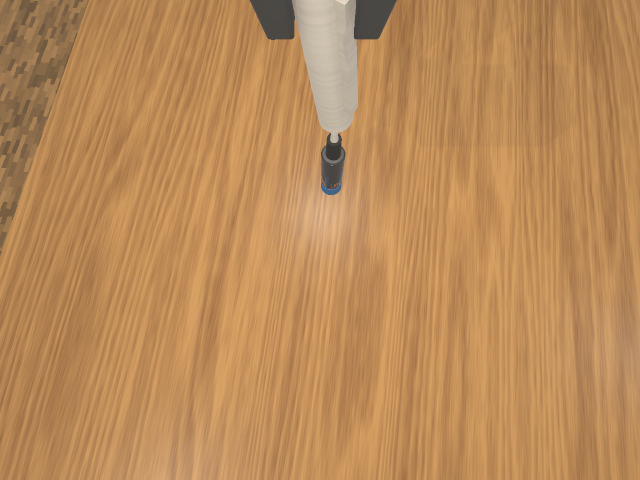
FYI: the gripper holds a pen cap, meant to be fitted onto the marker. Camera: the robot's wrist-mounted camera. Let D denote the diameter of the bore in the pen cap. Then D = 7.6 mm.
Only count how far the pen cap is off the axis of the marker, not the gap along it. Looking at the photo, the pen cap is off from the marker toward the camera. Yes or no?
Yes
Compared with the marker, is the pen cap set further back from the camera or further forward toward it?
Further forward
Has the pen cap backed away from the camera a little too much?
No
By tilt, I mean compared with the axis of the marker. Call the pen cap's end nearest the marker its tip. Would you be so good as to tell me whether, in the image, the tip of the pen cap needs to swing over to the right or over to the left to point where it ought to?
It needs to swing 7° over to the left.
